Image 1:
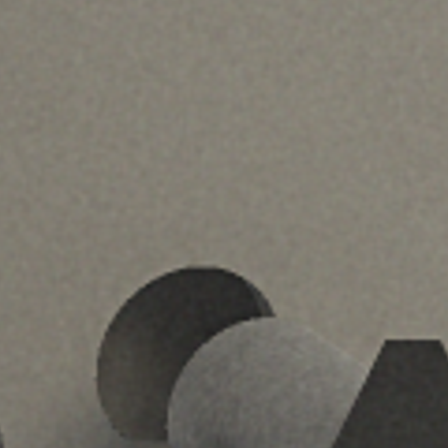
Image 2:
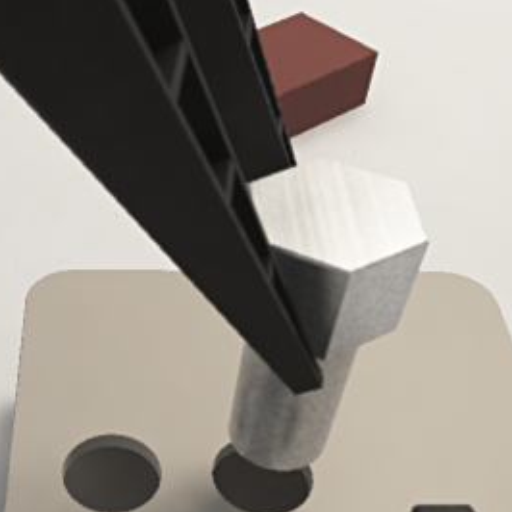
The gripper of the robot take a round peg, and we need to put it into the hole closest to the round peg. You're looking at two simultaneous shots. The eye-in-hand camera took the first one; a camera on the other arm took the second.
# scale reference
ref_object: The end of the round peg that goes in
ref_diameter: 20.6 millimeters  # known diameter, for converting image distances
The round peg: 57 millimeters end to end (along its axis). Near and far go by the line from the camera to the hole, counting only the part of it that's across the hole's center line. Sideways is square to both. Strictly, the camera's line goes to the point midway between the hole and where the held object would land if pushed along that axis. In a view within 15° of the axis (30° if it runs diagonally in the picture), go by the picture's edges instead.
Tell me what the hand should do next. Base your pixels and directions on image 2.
It's lined up and straight, so push it straight in.
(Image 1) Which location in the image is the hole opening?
(191, 363)
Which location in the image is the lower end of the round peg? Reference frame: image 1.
(248, 403)
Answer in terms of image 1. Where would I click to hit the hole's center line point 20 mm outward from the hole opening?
(270, 427)
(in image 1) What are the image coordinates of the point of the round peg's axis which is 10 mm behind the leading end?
(291, 437)
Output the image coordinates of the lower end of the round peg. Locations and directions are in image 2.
(275, 438)
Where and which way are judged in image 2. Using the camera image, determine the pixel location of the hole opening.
(262, 474)
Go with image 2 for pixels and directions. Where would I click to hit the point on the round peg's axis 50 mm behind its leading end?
(325, 246)
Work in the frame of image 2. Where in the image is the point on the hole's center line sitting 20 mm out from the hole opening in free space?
(277, 416)
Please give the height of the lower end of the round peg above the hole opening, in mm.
13.2 mm
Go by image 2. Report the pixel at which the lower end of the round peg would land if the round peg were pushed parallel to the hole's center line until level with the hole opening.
(265, 475)
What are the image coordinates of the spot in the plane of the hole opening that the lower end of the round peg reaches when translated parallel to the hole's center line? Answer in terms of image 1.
(197, 362)
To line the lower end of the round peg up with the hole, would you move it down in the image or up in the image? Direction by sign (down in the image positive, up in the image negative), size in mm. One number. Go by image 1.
0.5
